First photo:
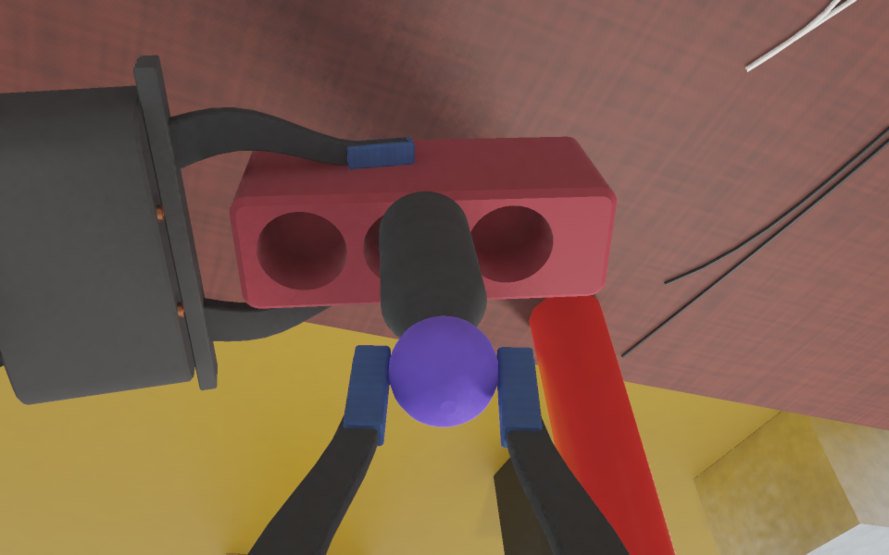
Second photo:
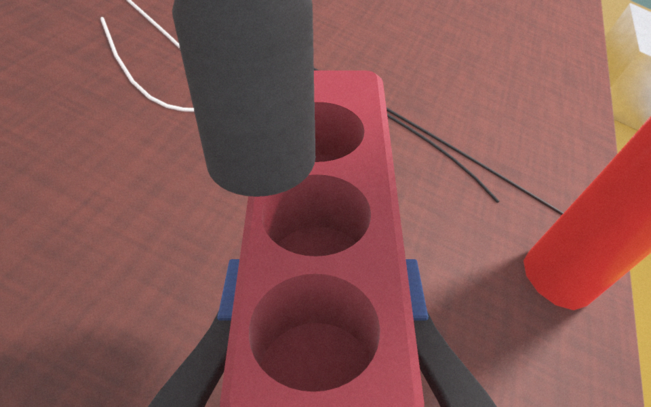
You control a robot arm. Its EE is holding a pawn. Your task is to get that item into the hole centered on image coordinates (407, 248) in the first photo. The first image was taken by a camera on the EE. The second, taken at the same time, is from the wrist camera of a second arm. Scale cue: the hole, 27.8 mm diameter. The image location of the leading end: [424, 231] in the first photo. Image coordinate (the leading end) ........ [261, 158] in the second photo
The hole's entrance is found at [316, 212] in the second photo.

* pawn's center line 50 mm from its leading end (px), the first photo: [437, 330]
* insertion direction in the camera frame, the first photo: [-0.09, -0.51, 0.86]
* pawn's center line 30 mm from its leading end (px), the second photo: [247, 46]
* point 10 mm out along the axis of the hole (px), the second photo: [315, 184]
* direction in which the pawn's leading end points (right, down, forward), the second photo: [0.00, 0.68, 0.73]
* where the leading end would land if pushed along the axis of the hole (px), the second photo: [266, 199]
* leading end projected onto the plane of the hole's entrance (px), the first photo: [421, 210]
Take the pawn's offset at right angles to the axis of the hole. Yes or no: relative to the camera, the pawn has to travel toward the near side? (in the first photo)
No
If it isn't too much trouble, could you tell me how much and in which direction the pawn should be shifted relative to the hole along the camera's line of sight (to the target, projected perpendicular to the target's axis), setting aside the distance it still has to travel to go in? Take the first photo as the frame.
12.6 mm away from the camera
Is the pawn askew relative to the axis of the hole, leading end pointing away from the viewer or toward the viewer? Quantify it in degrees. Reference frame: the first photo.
0.0 deg
